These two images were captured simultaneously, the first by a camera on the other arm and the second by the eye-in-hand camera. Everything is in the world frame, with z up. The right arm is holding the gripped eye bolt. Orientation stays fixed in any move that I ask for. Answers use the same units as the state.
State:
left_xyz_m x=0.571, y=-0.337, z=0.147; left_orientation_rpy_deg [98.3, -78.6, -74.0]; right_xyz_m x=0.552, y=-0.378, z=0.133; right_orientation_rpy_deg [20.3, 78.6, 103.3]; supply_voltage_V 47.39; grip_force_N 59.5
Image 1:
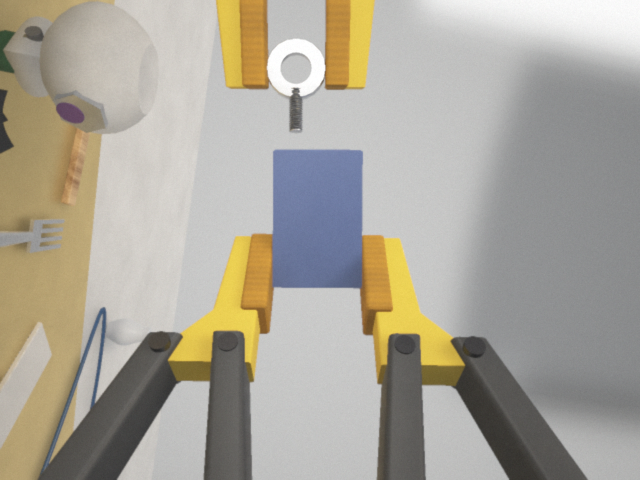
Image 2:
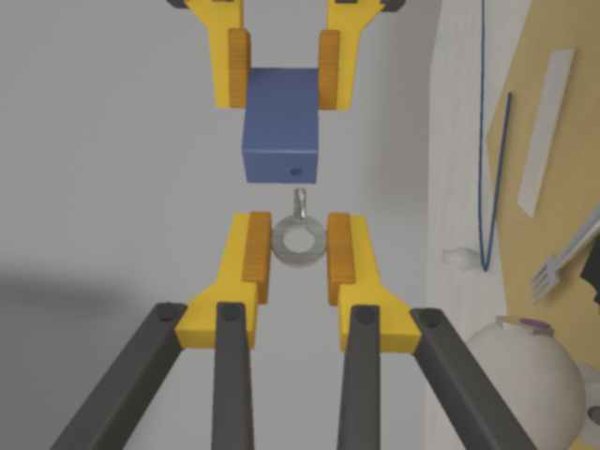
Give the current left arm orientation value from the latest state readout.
[98.3, -78.6, -74.0]

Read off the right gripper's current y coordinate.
-0.378 m
